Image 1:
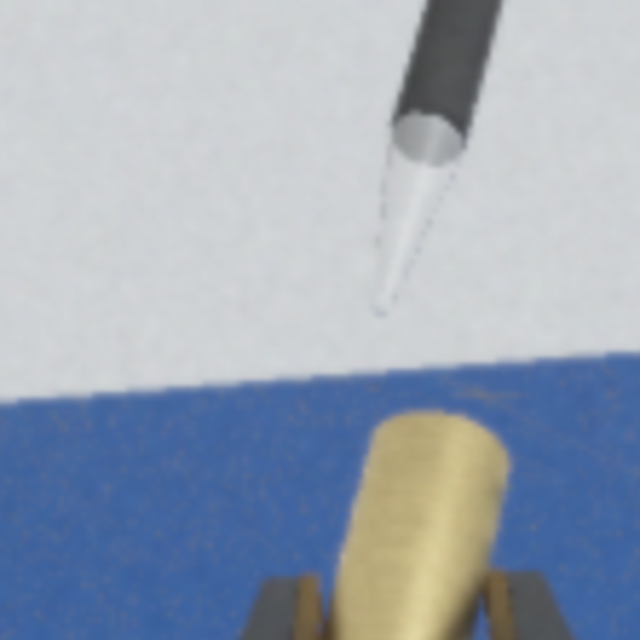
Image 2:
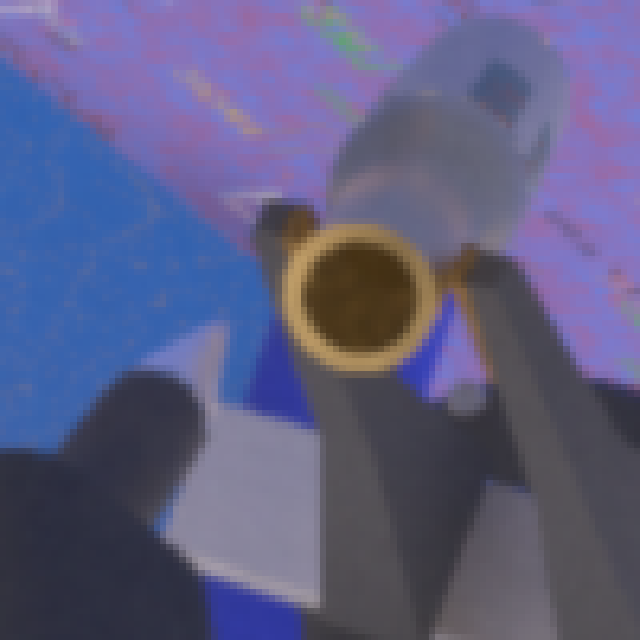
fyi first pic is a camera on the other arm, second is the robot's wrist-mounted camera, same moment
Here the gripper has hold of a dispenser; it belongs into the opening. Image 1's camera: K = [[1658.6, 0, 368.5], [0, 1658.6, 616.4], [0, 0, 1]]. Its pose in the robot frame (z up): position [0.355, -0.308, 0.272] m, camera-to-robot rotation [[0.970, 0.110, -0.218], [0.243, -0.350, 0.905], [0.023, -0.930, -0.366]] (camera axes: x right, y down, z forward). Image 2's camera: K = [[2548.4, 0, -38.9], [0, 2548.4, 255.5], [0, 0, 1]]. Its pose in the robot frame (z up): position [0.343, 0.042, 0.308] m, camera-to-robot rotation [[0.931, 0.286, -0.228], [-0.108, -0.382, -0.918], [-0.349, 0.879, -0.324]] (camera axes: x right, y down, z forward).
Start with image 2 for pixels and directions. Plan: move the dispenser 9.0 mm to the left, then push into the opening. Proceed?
No. That move goes the wrong way. Tilt the dispenser's back end 2° toward the top of the picture, pivoting on its tip. Move the dispenser 9.0 mm to the right. Then guide it straight in.
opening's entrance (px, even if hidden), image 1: (440, 457)
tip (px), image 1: (379, 312)
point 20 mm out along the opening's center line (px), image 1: (478, 297)
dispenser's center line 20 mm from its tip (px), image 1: (420, 164)
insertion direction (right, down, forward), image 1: [-0.21, 0.84, -0.51]
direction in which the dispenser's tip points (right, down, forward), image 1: [-0.21, 0.85, -0.47]
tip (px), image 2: (217, 330)
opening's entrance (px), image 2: (359, 297)
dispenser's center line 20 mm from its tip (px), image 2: (162, 407)
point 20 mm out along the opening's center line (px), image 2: (320, 358)
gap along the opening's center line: 15.6 mm
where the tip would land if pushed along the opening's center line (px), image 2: (254, 285)
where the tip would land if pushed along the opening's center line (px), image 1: (345, 437)
